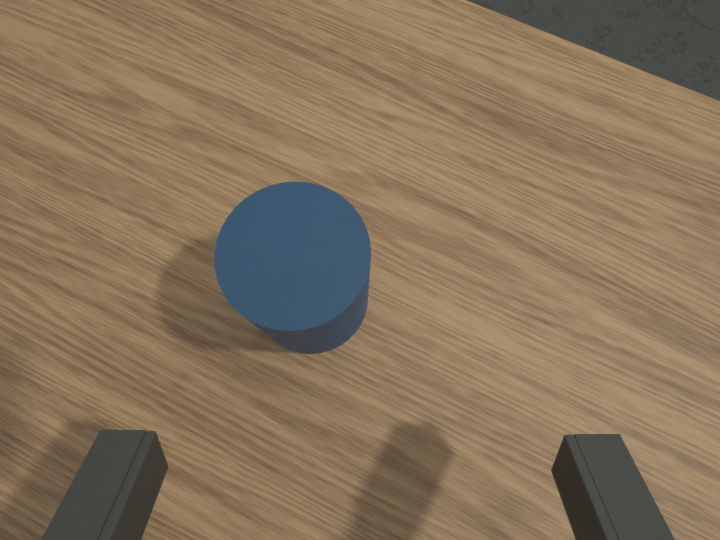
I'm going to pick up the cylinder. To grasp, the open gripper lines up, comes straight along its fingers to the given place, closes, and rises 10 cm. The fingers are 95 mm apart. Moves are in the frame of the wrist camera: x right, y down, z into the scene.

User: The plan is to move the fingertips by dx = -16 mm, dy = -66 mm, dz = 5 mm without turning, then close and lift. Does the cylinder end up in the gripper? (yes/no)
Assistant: no
